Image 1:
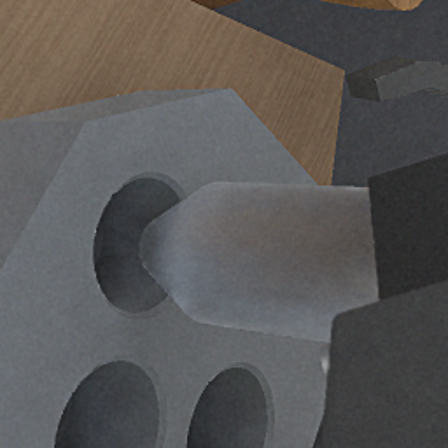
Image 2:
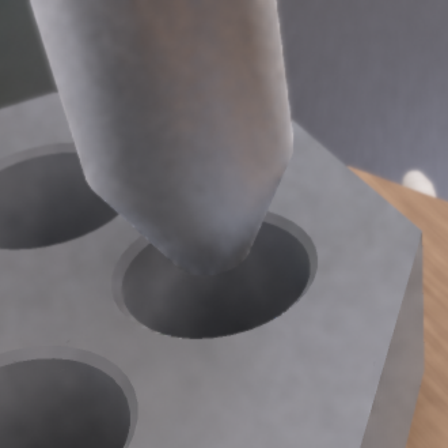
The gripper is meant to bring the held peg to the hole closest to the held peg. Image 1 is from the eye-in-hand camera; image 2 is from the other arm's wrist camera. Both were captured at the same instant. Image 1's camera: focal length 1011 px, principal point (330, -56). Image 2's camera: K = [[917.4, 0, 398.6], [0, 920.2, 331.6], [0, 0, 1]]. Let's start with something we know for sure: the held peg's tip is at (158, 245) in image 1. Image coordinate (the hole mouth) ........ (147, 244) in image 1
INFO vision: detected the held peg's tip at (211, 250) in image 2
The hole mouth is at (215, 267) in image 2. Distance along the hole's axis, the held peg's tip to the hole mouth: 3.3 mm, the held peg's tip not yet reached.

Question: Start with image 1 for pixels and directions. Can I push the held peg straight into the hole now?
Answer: Yes. It's lined up and straight, so guide it straight in.
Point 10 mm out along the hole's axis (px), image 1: (181, 247)
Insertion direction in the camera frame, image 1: [-0.81, 0.10, 0.58]
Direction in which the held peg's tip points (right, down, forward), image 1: [-0.81, 0.10, 0.58]
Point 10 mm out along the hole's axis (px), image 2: (203, 212)
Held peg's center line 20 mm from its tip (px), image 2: (185, 130)
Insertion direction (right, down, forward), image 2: [0.03, 0.73, 0.69]
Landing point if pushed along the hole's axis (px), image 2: (215, 267)
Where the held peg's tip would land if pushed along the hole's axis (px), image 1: (147, 244)
